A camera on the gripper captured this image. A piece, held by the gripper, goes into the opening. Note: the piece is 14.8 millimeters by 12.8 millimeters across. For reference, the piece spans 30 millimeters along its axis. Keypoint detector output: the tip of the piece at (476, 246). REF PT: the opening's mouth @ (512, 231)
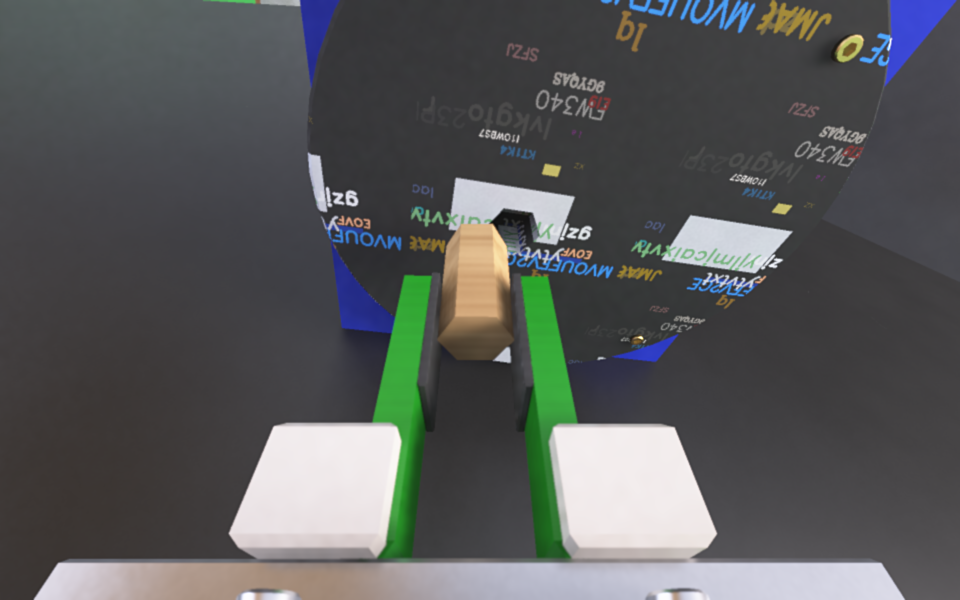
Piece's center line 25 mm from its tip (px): (475, 320)
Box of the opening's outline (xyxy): [485, 208, 539, 252]
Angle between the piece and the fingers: 0.2°
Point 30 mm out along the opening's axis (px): (521, 312)
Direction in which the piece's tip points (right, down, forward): [0.00, -0.70, 0.72]
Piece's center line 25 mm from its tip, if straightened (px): (476, 320)
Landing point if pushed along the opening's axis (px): (476, 225)

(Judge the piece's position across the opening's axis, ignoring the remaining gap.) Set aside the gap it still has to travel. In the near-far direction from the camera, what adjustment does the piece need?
Move it farther from the camera.

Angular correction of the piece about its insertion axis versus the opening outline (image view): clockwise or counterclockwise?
clockwise

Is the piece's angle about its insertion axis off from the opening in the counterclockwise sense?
Yes.
